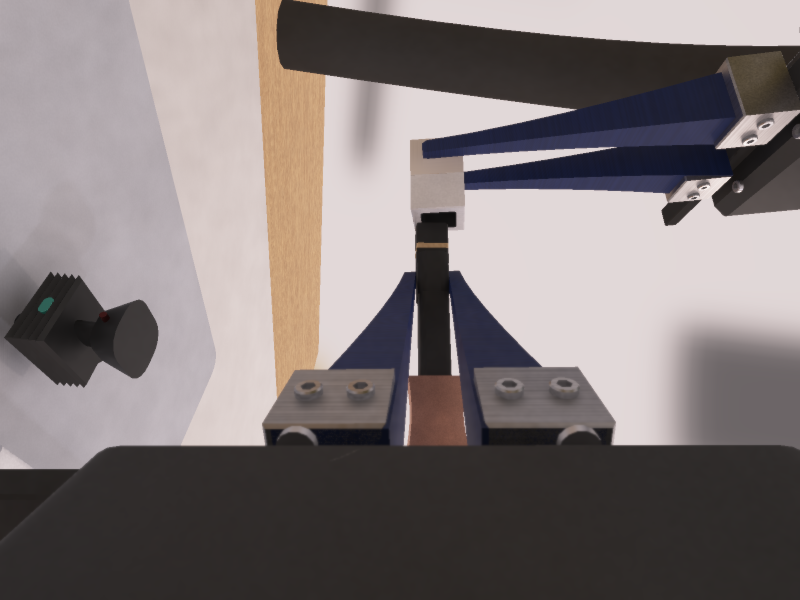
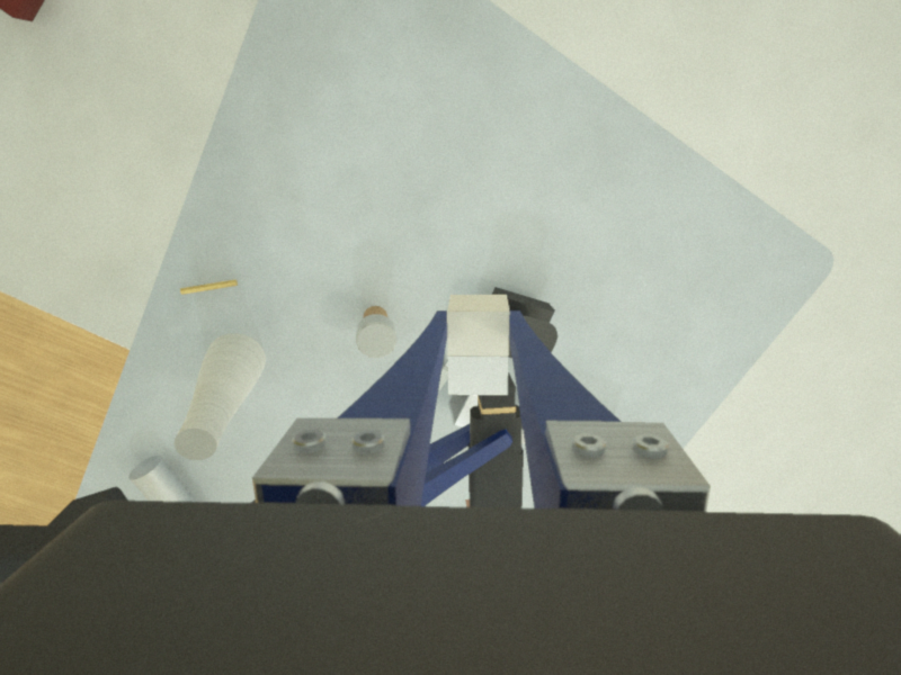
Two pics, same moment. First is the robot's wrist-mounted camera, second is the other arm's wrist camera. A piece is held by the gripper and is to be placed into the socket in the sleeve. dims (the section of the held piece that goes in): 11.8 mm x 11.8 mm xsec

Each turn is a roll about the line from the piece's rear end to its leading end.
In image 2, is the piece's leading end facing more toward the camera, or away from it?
Toward
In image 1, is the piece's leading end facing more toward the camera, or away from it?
Away
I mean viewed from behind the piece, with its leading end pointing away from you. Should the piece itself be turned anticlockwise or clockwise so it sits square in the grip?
Anticlockwise
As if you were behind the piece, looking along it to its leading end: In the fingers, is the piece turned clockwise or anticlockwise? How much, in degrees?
Clockwise, 5 degrees
